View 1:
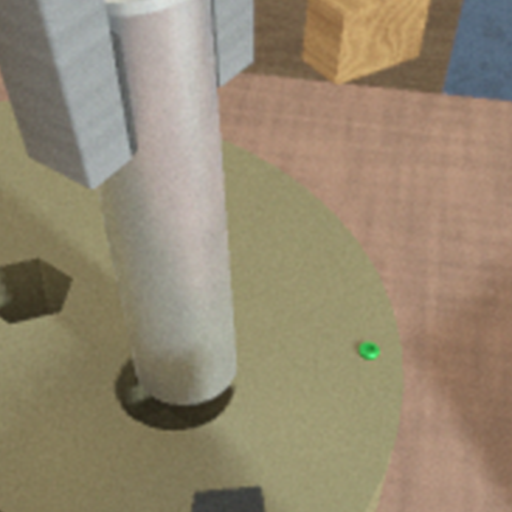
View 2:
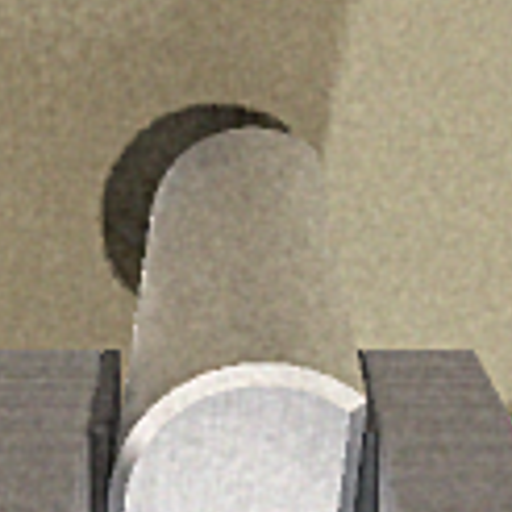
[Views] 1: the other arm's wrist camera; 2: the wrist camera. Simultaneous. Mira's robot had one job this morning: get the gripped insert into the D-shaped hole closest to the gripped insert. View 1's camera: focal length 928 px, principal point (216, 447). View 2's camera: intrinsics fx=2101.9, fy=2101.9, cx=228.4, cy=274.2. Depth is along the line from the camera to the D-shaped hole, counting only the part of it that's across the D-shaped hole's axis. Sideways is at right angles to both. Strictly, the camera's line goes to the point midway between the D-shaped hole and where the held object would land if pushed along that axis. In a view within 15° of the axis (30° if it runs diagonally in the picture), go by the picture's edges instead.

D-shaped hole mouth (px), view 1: (174, 384)
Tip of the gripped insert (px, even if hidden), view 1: (187, 367)
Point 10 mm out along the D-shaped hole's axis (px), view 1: (173, 352)
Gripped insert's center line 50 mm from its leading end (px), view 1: (161, 183)
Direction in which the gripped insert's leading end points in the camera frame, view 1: [0.06, 0.57, 0.82]
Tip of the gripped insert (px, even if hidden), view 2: (251, 223)
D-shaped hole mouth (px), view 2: (214, 216)
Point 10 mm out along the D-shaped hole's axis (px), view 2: (223, 240)
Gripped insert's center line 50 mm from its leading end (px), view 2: (256, 357)
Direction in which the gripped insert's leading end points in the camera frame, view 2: [0.00, -0.26, 0.97]
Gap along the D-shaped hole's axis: 2.4 mm
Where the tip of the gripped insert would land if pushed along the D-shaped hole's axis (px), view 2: (248, 218)
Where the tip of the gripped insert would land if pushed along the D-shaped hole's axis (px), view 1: (187, 374)

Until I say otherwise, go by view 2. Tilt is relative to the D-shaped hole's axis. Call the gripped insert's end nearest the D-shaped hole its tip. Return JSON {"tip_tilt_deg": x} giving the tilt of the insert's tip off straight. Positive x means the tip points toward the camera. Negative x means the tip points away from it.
{"tip_tilt_deg": -3}

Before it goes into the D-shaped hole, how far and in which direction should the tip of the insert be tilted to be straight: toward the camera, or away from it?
3° toward the camera

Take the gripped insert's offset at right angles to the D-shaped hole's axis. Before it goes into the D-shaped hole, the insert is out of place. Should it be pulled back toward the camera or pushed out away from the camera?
Pulled back

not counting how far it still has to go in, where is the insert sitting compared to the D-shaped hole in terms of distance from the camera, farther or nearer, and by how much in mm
farther, 1.6 mm

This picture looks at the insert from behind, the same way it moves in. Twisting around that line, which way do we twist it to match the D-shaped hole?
Counterclockwise.

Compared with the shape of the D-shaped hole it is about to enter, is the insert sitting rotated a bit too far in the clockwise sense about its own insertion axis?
Yes

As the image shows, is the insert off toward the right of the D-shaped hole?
Yes

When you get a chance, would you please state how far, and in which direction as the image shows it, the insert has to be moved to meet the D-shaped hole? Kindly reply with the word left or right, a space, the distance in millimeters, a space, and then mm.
left 3.5 mm

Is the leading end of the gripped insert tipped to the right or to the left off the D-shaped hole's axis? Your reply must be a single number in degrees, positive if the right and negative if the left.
5

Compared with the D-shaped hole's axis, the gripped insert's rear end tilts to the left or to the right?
Left
